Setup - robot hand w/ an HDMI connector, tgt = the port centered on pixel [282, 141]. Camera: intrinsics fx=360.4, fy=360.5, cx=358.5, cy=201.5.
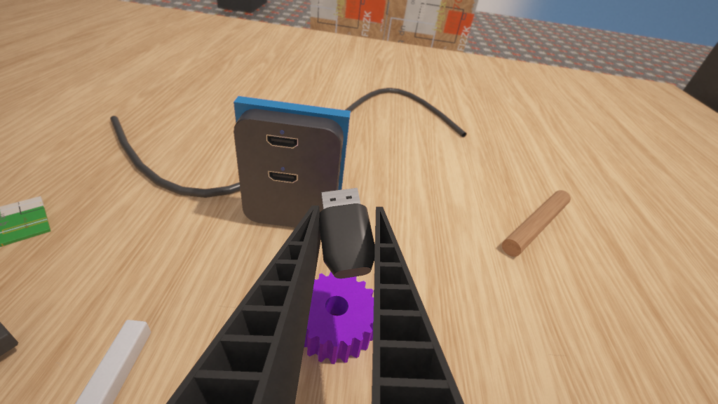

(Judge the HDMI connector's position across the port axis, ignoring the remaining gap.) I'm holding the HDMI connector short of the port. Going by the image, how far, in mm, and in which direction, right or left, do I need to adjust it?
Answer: 29.8 mm, left
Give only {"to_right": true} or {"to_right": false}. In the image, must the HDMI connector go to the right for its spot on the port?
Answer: {"to_right": false}
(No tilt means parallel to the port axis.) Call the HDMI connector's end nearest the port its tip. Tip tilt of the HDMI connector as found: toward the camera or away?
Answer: As found, the tip is tilted 12° toward the camera.
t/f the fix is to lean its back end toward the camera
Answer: true
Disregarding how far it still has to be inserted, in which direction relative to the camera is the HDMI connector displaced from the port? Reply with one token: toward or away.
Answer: toward
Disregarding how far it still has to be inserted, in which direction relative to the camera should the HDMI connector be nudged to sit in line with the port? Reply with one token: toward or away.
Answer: away
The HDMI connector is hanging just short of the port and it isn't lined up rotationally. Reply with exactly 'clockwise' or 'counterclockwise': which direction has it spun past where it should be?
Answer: counterclockwise
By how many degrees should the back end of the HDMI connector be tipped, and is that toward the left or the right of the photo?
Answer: 17°, toward the left.
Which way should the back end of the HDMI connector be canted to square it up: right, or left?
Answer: It should be canted left.
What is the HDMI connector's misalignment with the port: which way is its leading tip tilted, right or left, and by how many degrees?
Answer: Left, 17 degrees
